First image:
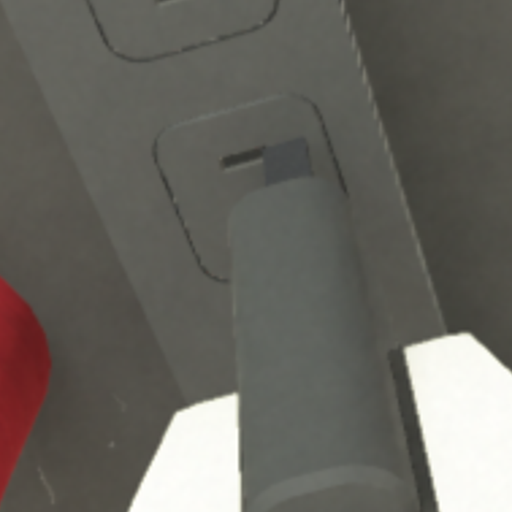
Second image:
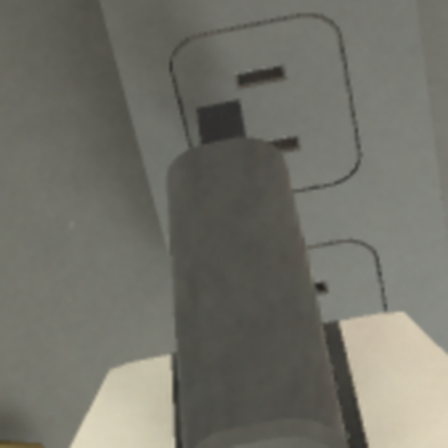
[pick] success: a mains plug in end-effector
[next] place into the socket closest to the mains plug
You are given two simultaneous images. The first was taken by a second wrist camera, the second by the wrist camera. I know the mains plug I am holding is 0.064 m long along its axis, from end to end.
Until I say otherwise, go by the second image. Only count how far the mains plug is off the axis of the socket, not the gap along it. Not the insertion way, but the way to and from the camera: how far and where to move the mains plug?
2.2 mm closer to the camera
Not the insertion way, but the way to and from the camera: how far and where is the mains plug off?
2.2 mm too far from the camera
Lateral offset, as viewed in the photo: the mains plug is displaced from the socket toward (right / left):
Left
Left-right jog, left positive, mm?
-6.4 mm
